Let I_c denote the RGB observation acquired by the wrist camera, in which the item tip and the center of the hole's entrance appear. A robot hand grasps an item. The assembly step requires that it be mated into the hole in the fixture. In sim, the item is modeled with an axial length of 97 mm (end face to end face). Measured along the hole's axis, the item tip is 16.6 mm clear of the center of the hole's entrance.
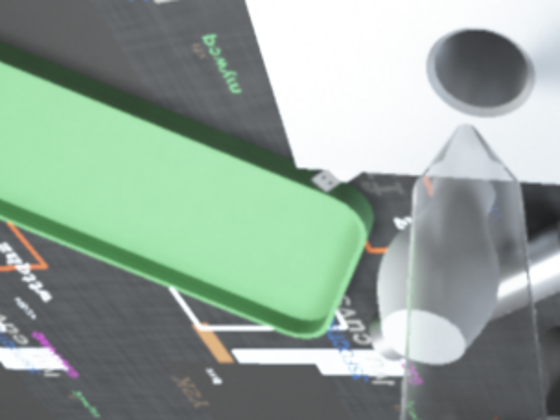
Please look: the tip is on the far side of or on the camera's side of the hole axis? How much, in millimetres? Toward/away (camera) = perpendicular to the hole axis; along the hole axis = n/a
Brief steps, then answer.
Tip at (465, 132), hole at (479, 74)
Gap along the axis ≈ 16.6 mm
Pushed straight in, it lands at (478, 90)
Its miss has a component of 15.6 px away from the camera
Scale that way ≈ 3.27 px/mm
Offset = 15.6 / 3.27 = 4.8 mm
So: Far side, 4.8 mm
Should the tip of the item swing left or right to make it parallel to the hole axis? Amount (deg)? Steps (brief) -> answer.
Tip at (465, 132)
50 mm back along its center line: (470, 320)
If it were straight, that would be at (411, 314)
The difference has a component of 58.4 px right
At about 5.78 px/mm, that's 58.4 / 5.78 = 10.1 mm
Its rear end leans asin(10.1 / 50) = 12° that way, so its tip points left
So: Right, 12°
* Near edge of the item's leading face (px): (468, 123)
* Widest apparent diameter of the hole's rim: 96 px
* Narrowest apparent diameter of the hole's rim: 77 px
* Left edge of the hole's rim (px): (433, 60)
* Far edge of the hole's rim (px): (468, 109)
